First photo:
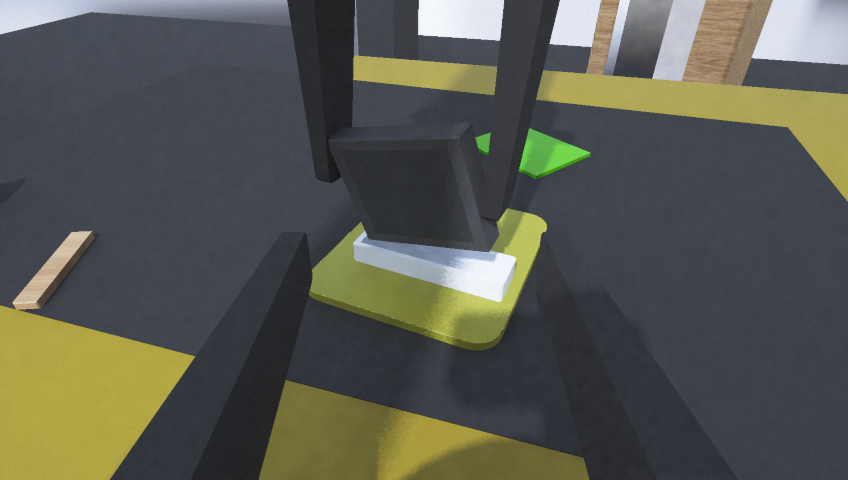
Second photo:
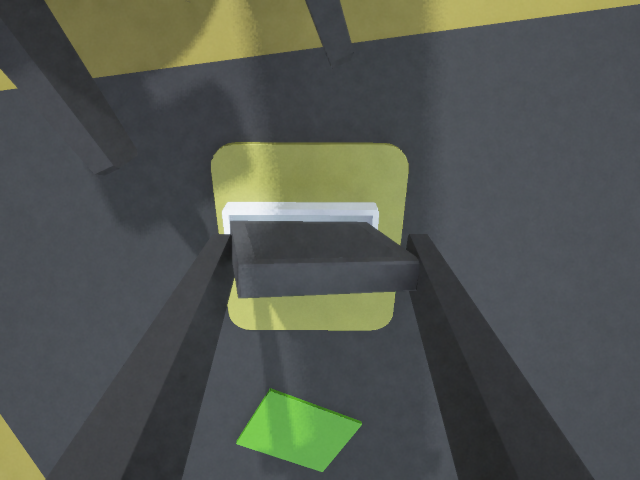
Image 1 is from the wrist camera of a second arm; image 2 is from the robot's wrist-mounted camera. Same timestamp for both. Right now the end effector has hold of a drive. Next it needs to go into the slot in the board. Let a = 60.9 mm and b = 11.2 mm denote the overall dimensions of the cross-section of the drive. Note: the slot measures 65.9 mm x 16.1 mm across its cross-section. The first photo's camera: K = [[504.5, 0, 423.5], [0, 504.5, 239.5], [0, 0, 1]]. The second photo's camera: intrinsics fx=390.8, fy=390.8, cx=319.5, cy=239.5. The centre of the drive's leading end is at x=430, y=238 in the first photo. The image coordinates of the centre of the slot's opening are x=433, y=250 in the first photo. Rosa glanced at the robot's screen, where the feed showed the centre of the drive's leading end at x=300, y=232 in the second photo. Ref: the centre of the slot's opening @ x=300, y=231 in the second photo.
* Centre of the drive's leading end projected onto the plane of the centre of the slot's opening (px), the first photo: x=430, y=253
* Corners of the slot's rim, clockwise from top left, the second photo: x=228, y=214, x=372, y=215, x=370, y=246, x=231, y=246
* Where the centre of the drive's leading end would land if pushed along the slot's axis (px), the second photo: x=301, y=225
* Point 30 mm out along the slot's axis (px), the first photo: x=435, y=191
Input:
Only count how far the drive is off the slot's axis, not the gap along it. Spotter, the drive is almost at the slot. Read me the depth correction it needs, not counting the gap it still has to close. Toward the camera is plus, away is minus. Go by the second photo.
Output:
-3.0 mm
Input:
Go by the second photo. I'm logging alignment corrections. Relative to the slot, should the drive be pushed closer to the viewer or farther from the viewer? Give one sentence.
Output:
It should be pushed farther from the viewer.
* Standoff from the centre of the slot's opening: 8.2 mm
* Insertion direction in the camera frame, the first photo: [-0.02, 0.82, 0.57]
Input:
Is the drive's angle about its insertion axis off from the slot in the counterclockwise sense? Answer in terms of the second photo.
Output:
No.
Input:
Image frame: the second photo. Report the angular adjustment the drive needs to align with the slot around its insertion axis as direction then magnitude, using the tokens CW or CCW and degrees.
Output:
CCW 5.5
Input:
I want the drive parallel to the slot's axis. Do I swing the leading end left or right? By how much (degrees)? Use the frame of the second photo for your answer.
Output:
14.1° right
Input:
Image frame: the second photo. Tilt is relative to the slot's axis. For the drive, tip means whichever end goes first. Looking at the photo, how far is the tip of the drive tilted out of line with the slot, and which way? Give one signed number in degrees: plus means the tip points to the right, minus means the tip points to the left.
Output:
-14.1°
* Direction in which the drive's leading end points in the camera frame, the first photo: [0.28, 0.78, 0.56]
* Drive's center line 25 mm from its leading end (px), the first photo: x=414, y=191
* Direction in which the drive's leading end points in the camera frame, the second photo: [-0.26, -0.30, 0.92]
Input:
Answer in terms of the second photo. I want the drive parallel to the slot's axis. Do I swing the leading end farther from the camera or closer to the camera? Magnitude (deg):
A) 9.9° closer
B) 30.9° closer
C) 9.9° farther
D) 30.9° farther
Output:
A
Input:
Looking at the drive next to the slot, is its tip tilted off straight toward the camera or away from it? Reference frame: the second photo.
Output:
Its tip is tilted off away from the camera.
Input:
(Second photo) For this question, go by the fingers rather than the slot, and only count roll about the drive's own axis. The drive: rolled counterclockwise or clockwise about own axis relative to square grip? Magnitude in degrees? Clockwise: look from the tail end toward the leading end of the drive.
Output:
4.7° clockwise
